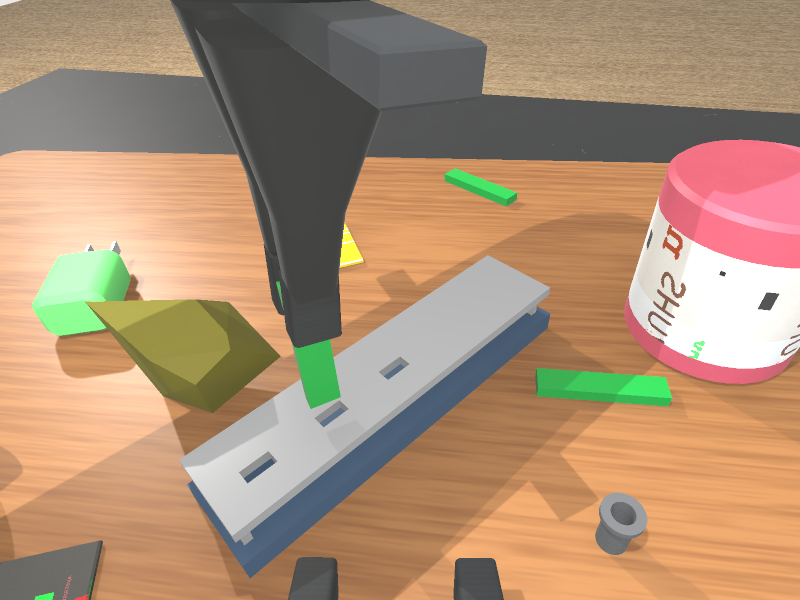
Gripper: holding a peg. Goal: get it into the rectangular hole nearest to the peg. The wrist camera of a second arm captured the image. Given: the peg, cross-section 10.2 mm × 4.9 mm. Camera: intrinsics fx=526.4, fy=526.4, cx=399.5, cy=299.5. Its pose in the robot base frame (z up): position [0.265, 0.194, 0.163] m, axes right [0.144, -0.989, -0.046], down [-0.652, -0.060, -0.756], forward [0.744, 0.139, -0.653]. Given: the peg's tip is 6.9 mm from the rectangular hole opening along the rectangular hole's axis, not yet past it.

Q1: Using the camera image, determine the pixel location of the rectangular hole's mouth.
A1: (331, 413)
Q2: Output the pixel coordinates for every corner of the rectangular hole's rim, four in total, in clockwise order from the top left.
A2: (314, 418), (339, 400), (348, 408), (323, 427)
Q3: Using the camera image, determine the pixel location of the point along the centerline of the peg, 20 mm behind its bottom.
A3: (313, 355)
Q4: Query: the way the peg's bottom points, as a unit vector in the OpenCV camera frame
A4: [0.05, 0.76, 0.65]
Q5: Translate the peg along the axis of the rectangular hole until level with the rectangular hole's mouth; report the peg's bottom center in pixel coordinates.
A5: (326, 411)
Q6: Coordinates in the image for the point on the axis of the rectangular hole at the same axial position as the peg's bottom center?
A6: (328, 400)
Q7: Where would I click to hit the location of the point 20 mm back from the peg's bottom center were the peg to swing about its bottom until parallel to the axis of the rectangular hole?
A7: (313, 355)
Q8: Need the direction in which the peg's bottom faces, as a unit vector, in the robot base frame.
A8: [0.00, 0.00, -1.00]
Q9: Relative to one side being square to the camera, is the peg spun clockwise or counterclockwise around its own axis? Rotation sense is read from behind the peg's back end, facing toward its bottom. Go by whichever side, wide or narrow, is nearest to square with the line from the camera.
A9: counterclockwise
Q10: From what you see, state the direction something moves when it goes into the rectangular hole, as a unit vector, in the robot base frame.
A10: [0.00, 0.00, -1.00]
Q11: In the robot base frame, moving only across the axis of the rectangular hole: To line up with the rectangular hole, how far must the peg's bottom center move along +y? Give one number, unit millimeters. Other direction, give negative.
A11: -2
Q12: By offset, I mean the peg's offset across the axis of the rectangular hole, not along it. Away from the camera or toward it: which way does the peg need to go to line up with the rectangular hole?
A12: toward
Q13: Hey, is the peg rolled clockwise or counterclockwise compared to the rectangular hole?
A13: clockwise
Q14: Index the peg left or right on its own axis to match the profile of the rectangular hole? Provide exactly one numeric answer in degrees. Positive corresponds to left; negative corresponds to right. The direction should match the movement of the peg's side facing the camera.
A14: -17.3
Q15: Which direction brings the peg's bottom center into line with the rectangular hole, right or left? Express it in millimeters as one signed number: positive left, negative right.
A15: -2
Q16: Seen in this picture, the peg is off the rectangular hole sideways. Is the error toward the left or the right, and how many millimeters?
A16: Toward the left, 2 mm
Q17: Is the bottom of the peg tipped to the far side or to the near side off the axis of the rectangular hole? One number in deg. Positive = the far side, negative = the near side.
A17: 0.0
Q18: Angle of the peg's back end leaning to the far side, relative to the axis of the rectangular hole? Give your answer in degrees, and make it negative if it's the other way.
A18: 0.0
